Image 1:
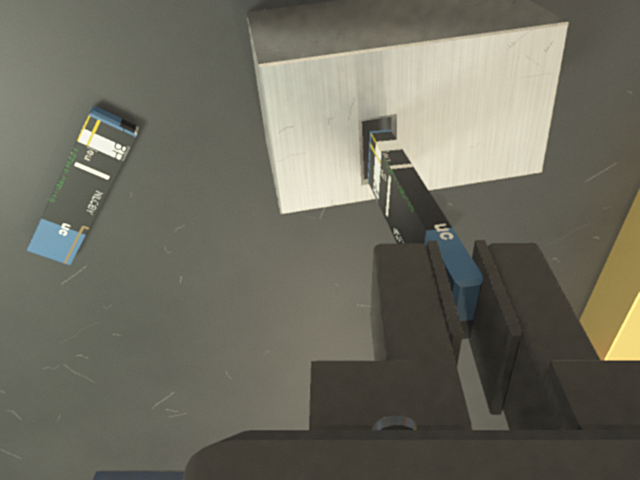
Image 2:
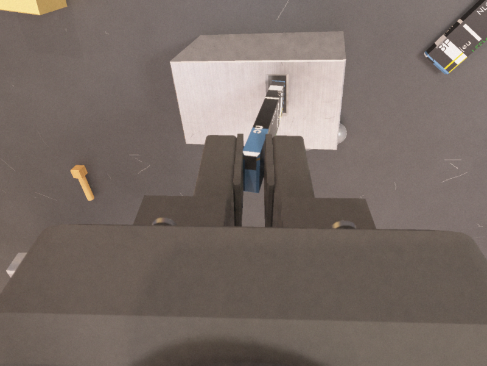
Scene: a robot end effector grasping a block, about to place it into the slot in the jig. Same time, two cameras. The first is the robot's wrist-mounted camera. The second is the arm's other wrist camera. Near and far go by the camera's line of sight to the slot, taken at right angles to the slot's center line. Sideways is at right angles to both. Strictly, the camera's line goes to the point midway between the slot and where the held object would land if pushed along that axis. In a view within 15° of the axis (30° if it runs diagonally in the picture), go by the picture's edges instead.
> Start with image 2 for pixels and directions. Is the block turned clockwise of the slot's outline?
Yes.
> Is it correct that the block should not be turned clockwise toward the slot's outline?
Yes
